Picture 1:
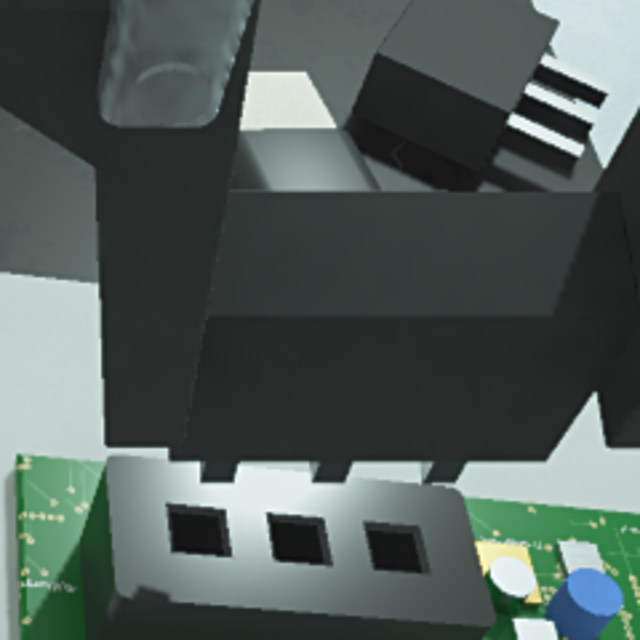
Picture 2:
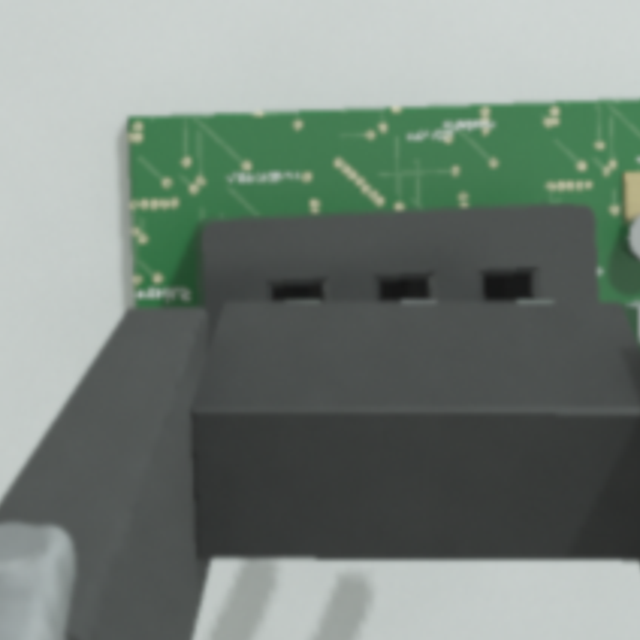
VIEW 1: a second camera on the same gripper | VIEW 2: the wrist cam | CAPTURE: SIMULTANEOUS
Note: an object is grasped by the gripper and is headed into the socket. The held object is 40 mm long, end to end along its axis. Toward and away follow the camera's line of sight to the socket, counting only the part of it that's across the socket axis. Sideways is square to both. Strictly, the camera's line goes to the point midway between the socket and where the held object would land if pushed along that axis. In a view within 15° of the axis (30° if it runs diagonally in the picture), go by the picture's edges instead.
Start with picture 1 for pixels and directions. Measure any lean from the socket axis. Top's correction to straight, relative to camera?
17° away from the camera.
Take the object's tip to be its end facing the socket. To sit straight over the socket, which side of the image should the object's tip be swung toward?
Left
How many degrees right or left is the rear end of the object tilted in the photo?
3° left.
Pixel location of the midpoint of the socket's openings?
(299, 539)
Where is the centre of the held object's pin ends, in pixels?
(326, 469)
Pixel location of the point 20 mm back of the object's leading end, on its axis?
(363, 376)
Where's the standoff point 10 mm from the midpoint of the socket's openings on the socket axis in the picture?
(328, 484)
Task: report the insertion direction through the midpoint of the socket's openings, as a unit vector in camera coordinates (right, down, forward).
[-0.19, 0.60, 0.78]
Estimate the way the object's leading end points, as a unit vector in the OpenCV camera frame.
[0.00, 0.39, 0.92]
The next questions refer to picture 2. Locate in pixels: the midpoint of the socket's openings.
(406, 305)
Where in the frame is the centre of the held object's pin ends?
(419, 316)
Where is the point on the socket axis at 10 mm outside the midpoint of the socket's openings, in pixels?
(424, 313)
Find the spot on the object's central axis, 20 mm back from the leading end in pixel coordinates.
(422, 389)
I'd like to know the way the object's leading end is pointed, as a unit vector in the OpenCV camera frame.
[0.03, -0.23, 0.97]
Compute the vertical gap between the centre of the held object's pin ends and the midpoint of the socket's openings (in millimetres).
12.3
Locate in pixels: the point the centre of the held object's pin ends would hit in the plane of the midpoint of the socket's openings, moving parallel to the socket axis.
(397, 306)
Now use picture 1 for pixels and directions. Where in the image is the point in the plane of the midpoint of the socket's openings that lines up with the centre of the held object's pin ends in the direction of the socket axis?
(290, 538)
